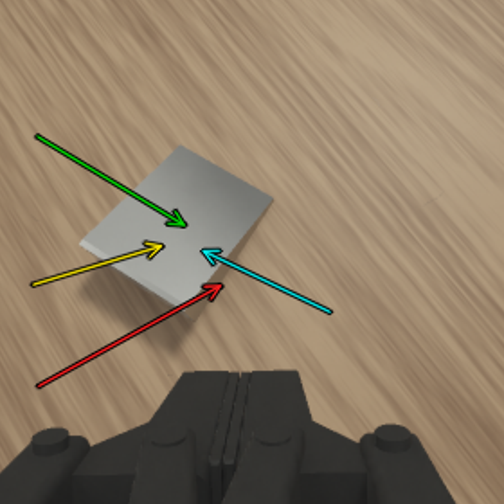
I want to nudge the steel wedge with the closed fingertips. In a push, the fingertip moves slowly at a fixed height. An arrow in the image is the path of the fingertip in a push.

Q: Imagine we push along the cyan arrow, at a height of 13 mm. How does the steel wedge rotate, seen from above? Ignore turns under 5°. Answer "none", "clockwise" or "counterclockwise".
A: none
